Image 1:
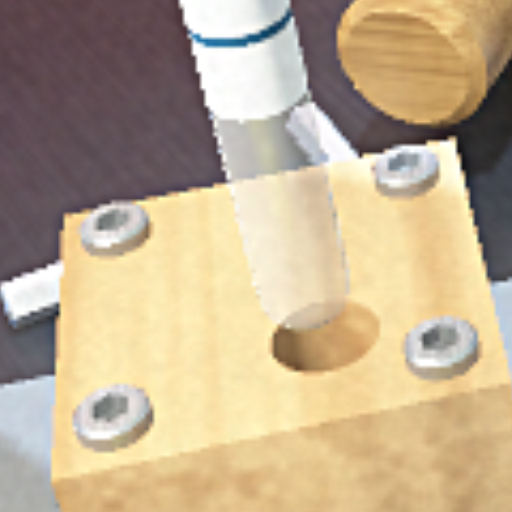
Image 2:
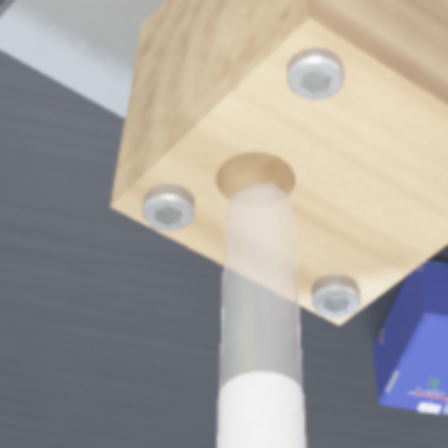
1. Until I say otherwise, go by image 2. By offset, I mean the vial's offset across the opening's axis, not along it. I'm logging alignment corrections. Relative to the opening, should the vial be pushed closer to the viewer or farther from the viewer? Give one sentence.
It should be pushed farther from the viewer.
